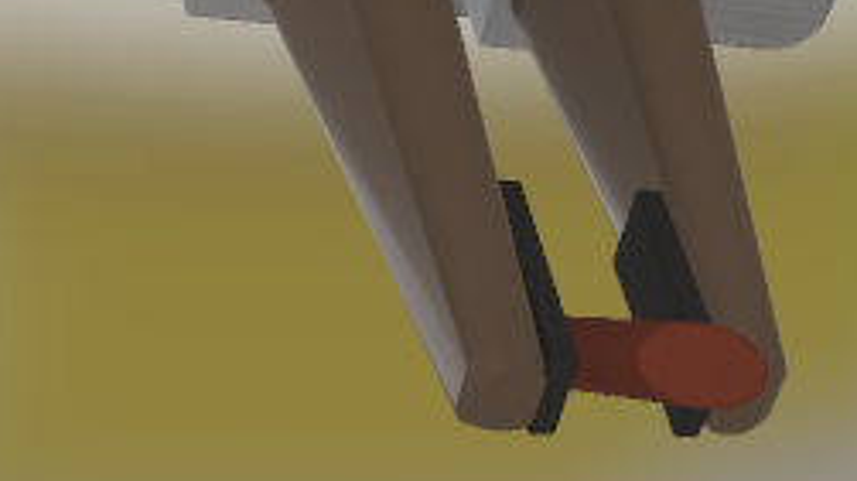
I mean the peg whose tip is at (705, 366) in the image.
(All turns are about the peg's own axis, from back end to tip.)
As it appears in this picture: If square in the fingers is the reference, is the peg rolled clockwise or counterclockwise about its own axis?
Clockwise
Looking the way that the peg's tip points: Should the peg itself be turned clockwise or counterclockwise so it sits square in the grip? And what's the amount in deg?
Clockwise, 9°
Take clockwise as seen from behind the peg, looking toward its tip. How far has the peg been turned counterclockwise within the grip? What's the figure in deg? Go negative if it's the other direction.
9
